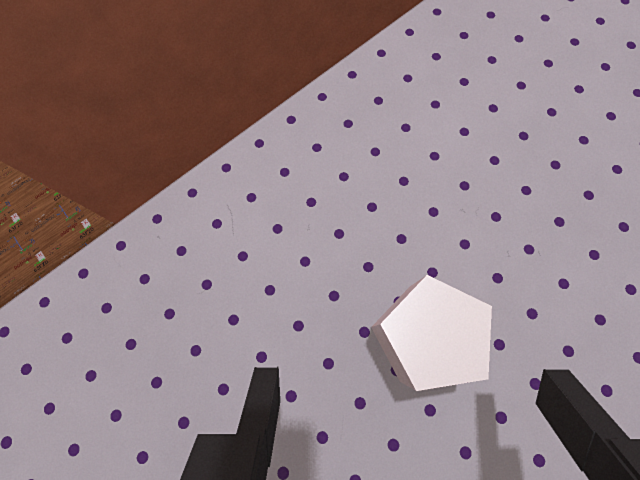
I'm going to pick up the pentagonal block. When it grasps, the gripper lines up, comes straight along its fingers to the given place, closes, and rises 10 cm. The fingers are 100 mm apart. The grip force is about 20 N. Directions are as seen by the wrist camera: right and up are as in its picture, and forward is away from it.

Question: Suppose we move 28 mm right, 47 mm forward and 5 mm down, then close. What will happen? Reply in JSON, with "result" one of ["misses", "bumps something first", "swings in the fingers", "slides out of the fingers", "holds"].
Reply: {"result": "holds"}
